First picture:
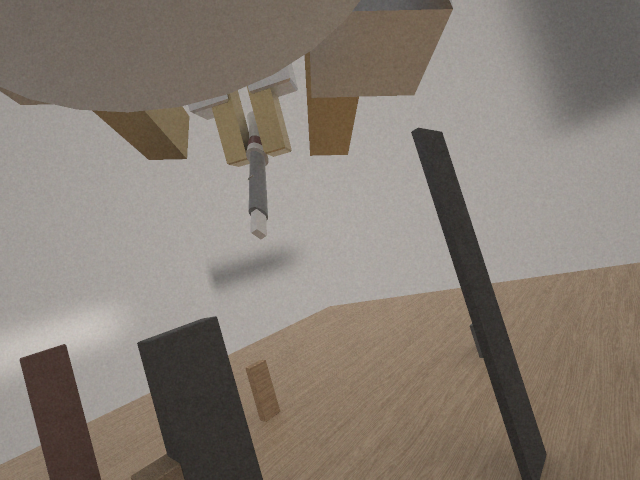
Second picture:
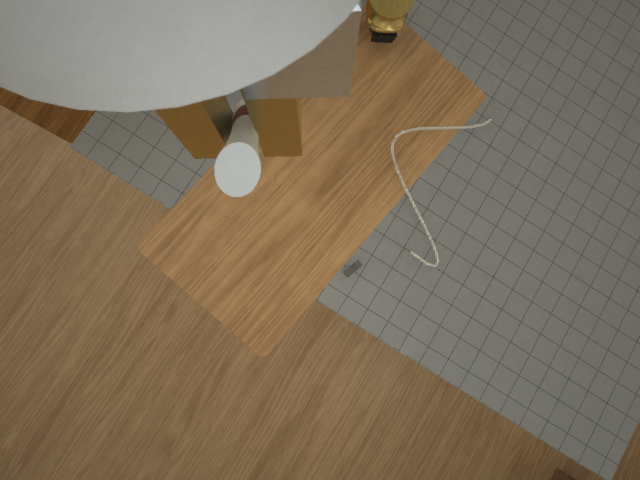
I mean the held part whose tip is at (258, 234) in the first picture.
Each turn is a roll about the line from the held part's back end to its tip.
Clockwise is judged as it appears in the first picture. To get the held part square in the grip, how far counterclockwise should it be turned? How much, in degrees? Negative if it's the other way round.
-20
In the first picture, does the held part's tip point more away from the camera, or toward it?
toward
